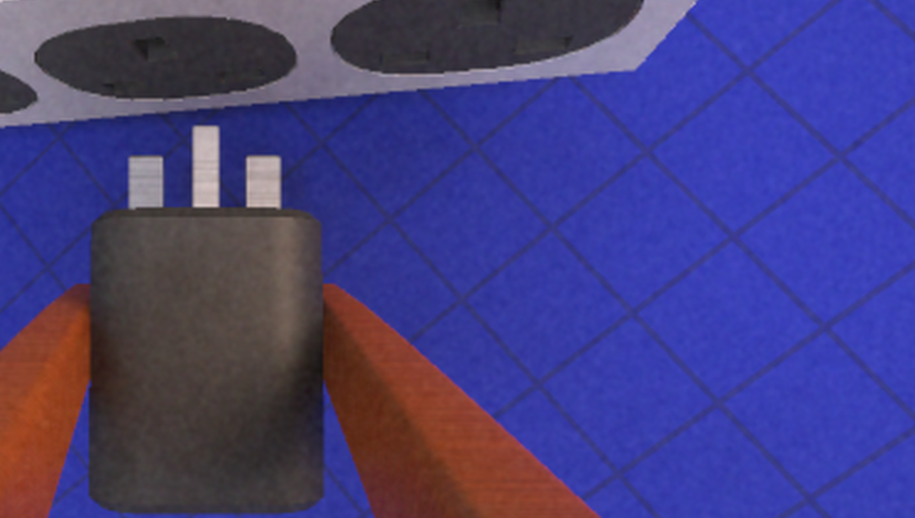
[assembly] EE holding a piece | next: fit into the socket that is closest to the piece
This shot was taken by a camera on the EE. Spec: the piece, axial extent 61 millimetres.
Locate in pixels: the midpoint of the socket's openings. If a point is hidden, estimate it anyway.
(167, 65)

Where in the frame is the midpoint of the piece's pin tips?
(205, 143)

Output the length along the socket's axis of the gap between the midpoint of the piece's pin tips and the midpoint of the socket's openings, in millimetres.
13.4 mm

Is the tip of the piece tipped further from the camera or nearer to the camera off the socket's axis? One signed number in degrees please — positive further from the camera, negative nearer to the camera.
2.0

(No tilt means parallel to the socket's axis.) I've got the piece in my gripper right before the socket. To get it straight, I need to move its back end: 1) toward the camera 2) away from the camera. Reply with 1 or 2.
2

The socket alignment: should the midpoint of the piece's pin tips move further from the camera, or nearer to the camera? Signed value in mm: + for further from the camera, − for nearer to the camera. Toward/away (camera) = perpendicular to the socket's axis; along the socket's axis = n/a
-2.2

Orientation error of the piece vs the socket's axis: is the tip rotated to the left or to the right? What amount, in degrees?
right, 0.5°

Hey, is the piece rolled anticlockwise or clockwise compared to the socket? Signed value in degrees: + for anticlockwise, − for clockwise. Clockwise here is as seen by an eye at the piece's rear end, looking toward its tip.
-15.9
